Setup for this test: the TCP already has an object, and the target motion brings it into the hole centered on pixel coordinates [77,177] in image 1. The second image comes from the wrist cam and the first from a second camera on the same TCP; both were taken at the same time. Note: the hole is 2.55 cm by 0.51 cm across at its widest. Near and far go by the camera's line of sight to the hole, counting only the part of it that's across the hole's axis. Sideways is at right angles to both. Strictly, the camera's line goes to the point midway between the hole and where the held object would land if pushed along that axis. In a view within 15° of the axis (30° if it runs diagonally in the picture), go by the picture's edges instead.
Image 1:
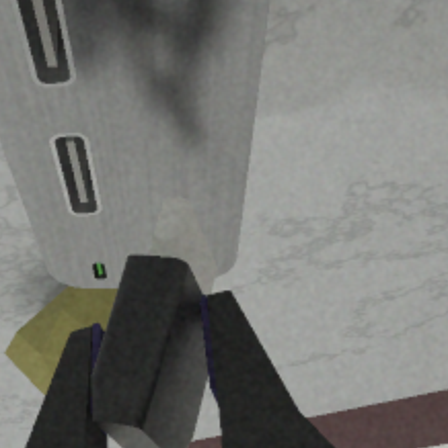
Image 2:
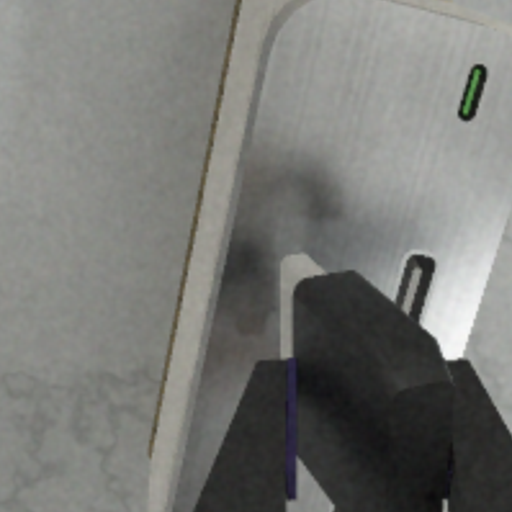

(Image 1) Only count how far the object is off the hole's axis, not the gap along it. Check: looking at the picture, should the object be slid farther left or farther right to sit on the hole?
Farther left

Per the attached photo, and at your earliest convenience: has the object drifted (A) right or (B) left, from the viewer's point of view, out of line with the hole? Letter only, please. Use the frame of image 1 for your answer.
A

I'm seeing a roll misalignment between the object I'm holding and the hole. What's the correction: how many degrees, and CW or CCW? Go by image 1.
13.9° CW

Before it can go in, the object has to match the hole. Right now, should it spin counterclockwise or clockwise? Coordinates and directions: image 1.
clockwise

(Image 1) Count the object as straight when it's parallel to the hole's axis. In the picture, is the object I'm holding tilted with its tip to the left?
No

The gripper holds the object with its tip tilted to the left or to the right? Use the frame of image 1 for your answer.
The tip is tilted to the right.

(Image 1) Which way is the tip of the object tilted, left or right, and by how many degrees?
Right, 16.7 degrees
